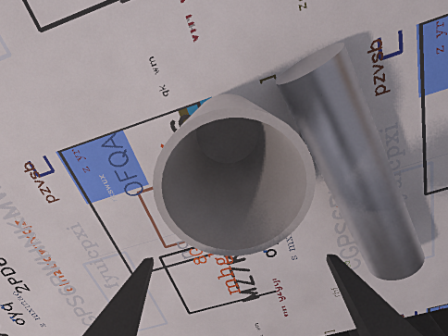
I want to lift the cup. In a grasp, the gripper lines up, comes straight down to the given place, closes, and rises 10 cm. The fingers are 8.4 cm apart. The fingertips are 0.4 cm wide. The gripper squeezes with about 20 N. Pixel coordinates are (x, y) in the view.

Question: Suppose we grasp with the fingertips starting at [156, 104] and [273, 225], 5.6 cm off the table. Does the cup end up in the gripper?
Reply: Yes
